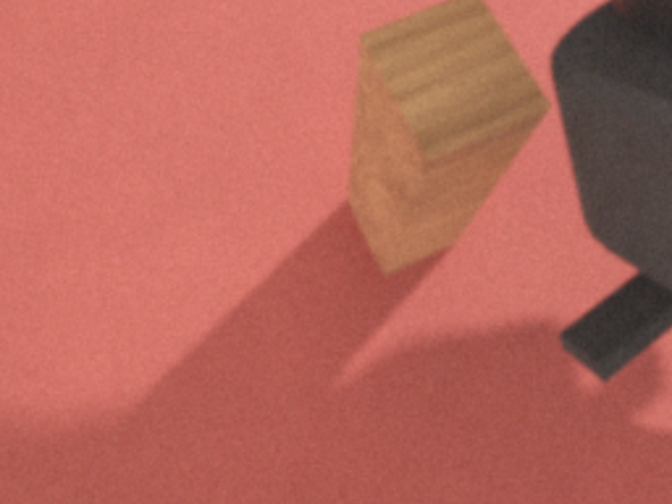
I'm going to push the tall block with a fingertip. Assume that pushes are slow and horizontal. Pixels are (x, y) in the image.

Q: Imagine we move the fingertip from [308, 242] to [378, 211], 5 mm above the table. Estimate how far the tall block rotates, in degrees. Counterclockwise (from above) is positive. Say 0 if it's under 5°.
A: -23
